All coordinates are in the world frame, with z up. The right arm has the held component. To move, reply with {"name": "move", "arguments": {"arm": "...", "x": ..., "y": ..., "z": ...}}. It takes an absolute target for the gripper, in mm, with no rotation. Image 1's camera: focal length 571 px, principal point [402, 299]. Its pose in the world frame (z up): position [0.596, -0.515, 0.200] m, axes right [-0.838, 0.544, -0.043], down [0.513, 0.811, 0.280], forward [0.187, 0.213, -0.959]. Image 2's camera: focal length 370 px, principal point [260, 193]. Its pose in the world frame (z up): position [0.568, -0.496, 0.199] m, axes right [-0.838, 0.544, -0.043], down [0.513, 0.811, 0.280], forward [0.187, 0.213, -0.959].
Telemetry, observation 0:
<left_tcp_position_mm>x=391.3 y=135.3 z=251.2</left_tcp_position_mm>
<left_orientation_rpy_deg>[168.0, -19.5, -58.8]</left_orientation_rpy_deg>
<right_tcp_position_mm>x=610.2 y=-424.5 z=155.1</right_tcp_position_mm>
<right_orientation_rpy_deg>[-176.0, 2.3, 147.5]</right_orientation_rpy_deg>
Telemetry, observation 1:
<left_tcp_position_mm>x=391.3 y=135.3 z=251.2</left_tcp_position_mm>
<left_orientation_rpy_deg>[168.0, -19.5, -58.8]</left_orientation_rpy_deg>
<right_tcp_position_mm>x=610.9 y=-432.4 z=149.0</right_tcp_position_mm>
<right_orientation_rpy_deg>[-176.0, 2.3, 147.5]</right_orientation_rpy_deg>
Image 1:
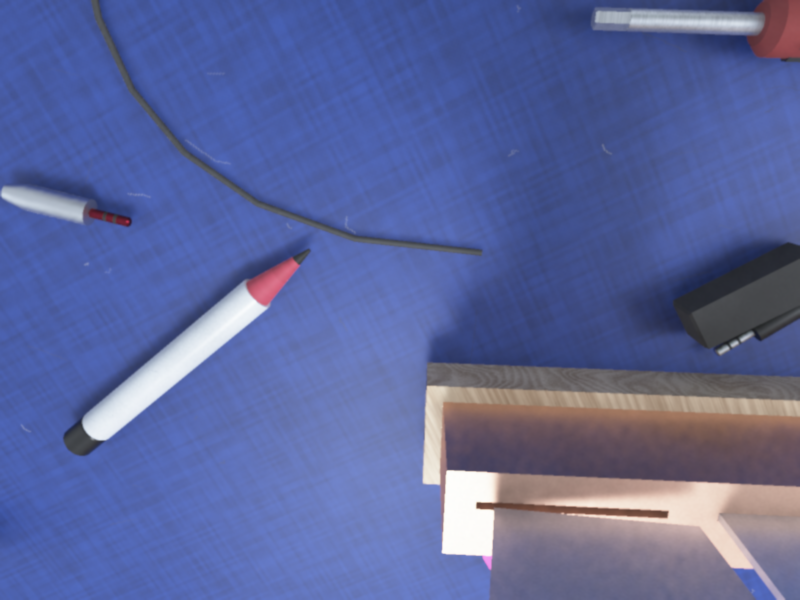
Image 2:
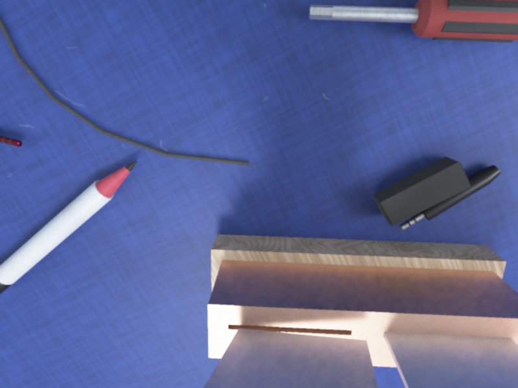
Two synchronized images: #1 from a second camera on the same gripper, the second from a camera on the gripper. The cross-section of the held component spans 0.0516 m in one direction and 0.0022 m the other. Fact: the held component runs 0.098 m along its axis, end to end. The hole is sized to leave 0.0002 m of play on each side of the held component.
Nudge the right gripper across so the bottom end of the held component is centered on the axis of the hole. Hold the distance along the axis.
{"name": "move", "arguments": {"arm": "right", "x": 615.0, "y": -434.2, "z": 149.0}}

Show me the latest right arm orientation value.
[-176.0, 2.3, 147.5]
